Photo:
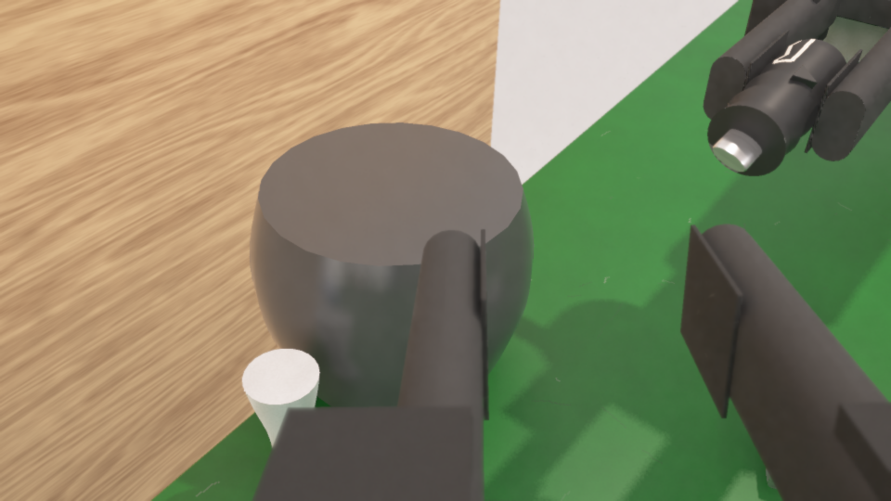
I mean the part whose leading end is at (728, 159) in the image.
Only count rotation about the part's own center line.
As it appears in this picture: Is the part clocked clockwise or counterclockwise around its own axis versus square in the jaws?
Clockwise
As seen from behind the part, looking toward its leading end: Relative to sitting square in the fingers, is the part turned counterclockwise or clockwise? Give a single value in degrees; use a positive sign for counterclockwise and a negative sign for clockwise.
20
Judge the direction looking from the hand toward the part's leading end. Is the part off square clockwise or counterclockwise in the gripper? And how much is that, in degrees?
20 deg counterclockwise
